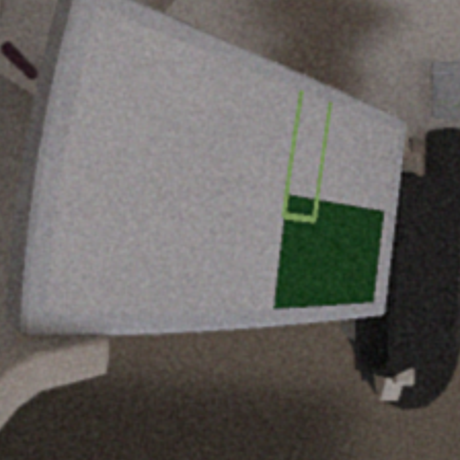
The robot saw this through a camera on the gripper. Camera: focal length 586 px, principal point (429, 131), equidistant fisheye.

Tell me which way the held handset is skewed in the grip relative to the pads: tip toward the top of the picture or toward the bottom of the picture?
down

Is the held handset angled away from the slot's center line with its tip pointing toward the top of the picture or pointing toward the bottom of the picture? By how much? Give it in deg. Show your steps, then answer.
Tip at (384, 215)
50 mm back along its center line: (290, 200)
If it were straight, that would be at (288, 220)
The difference has a component of 19.0 px toward the top of the picture
At about 3.62 px/mm, that's 19.0 / 3.62 = 5.2 mm
Its rear end leans asin(5.2 / 50) = 6° that way, so its tip points toward the bottom of the picture
So: 6° down

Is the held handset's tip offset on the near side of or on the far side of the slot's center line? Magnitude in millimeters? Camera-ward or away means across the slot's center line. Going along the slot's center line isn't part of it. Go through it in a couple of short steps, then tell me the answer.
Tip at (384, 215), slot at (376, 276)
Gap along the axis ≈ 6.0 mm
Pushed straight in, it lands at (394, 215)
Its miss has a component of 26.3 px to the near side
Scale that way ≈ 2.35 px/mm
Offset = 26.3 / 2.35 = 11.2 mm
So: 11.2 mm to the near side

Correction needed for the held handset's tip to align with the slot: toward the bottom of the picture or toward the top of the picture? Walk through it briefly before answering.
Tip at (384, 215), slot at (376, 276)
Gap along the axis ≈ 6.0 mm
Pushed straight in, it lands at (394, 215)
Its miss has a component of 58.4 px toward the top of the picture
Scale that way ≈ 2.78 px/mm
Offset = 58.4 / 2.78 = 21.0 mm
So: down

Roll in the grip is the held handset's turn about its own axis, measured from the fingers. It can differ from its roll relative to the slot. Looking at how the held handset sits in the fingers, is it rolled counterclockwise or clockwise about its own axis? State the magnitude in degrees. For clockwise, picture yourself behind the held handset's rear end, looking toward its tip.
1° clockwise

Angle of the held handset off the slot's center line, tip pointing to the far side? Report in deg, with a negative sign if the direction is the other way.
+2

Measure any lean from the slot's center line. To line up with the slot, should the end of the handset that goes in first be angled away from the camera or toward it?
toward

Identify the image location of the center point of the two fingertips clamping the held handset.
(100, 161)

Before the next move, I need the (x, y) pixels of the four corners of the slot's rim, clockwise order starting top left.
(366, 179), (394, 180), (387, 371), (359, 365)

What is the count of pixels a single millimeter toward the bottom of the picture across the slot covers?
2.7

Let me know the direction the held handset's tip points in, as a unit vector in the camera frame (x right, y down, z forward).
[0.46, 0.20, 0.87]
